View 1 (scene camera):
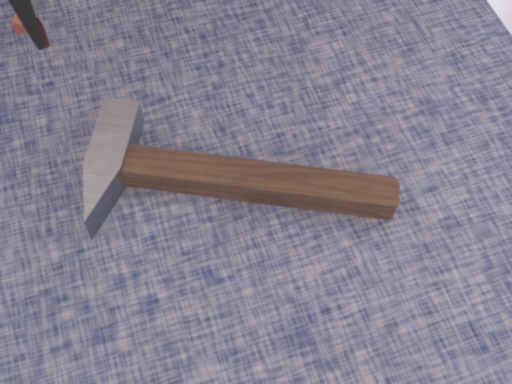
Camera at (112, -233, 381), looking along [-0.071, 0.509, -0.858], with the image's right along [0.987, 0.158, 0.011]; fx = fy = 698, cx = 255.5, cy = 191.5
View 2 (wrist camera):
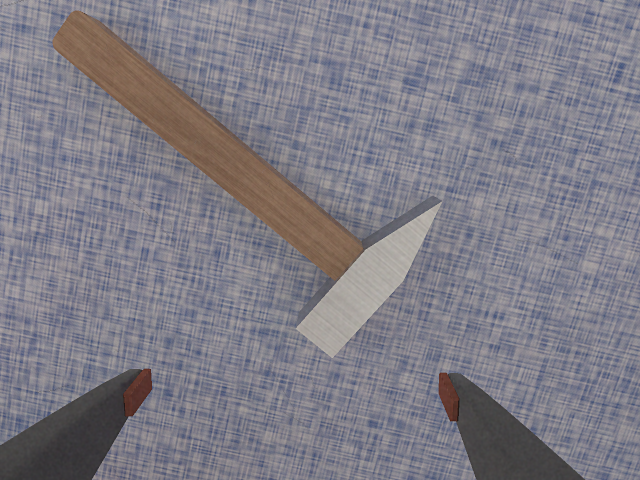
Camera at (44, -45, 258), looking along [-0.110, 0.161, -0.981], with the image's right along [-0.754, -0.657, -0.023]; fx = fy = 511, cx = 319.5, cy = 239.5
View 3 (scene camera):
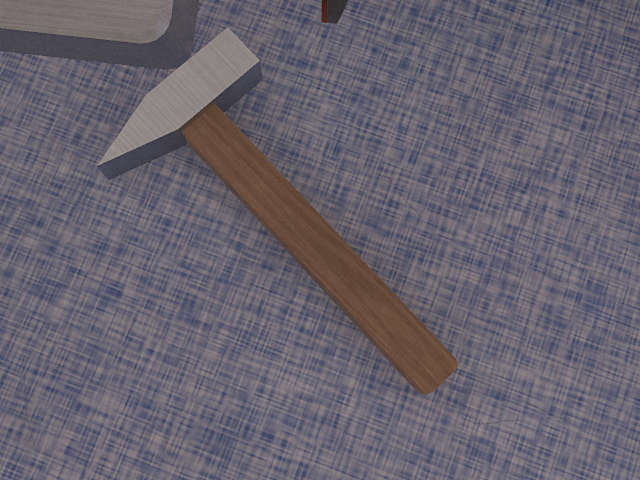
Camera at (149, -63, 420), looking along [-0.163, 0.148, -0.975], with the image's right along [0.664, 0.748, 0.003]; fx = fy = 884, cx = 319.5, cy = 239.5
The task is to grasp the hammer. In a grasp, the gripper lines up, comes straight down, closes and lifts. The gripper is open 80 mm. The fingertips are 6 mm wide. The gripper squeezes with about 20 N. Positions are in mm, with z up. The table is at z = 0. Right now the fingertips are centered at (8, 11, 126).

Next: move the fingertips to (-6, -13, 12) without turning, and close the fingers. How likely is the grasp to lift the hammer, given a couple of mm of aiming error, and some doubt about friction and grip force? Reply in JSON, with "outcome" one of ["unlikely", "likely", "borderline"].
{"outcome": "likely"}

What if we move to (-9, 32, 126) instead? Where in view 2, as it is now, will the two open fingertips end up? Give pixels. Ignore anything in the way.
(155, 463) and (431, 468)

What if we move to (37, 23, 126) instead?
(45, 342) and (332, 346)

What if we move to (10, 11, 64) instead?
(201, 303) and (402, 305)

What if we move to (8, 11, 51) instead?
(213, 297) and (402, 299)
